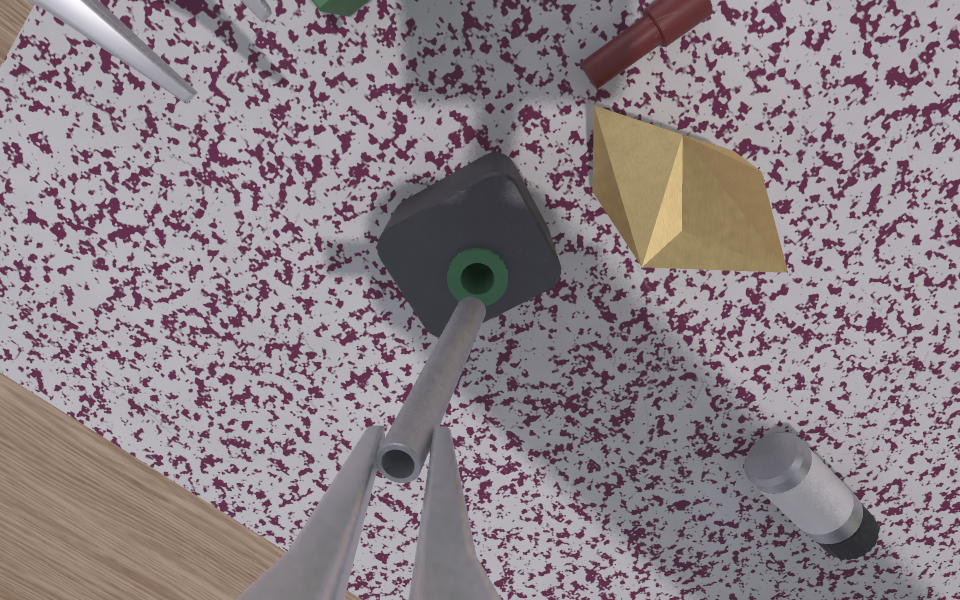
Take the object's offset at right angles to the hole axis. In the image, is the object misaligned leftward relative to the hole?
Yes

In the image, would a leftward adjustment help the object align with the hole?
No

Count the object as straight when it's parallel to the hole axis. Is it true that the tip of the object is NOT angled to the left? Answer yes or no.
yes

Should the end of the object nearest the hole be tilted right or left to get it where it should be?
left

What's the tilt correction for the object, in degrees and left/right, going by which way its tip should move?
9° left
